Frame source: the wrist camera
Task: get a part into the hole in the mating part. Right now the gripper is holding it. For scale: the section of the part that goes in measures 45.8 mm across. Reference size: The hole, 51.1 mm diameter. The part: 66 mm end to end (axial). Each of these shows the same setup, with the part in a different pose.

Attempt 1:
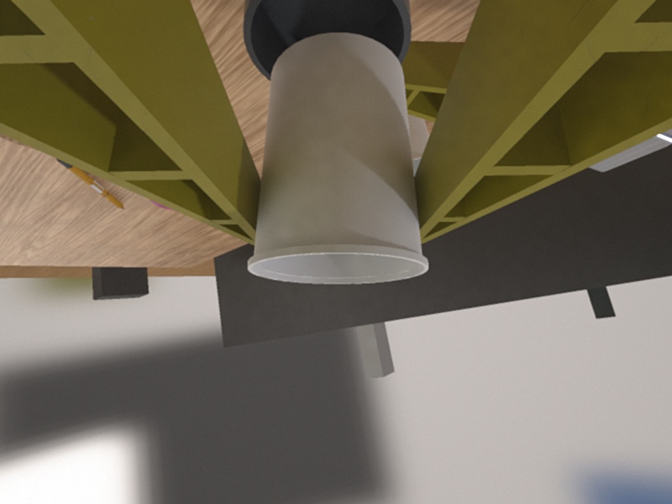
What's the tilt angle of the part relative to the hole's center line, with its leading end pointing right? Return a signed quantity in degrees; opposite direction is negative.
0.4
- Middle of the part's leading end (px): (337, 87)
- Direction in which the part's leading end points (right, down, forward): [0.00, -0.97, 0.23]

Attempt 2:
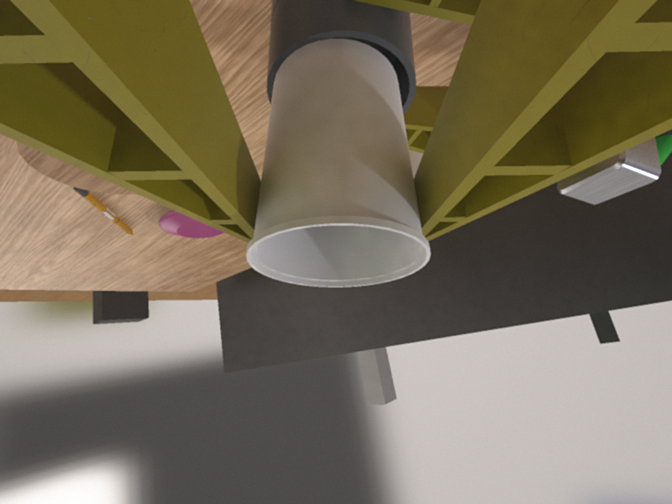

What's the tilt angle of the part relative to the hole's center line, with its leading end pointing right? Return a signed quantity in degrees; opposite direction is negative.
-0.2
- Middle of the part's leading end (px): (335, 96)
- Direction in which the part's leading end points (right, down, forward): [-0.01, -0.93, 0.37]

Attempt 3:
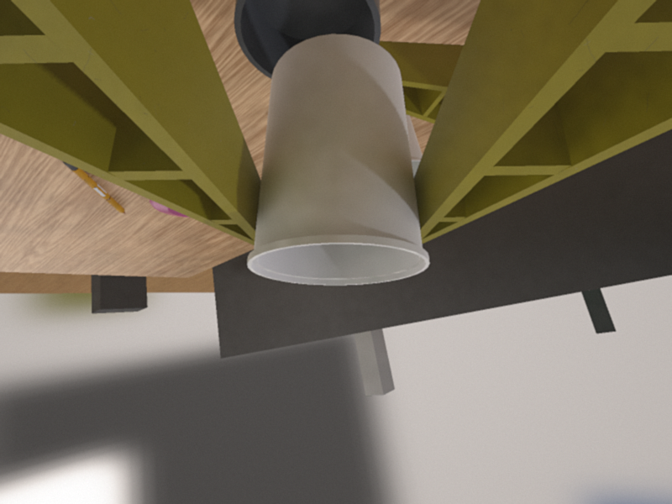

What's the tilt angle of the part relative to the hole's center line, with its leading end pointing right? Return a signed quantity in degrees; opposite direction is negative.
0.0
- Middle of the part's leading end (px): (336, 90)
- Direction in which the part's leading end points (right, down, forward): [0.00, -0.96, 0.28]
